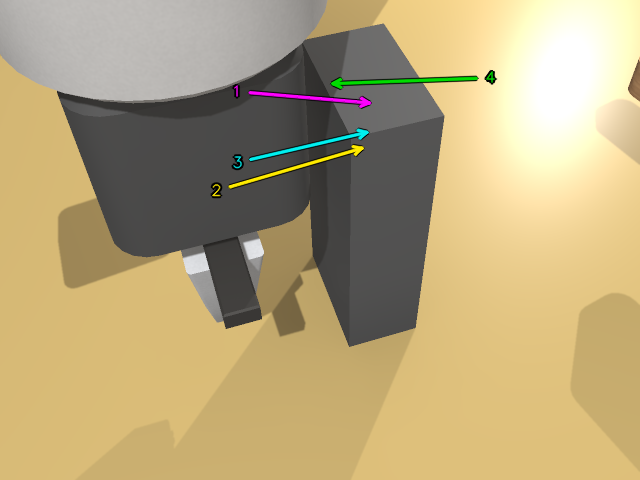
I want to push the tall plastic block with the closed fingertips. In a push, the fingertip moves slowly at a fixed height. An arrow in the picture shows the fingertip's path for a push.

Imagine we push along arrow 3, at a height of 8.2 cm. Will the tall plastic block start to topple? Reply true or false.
true
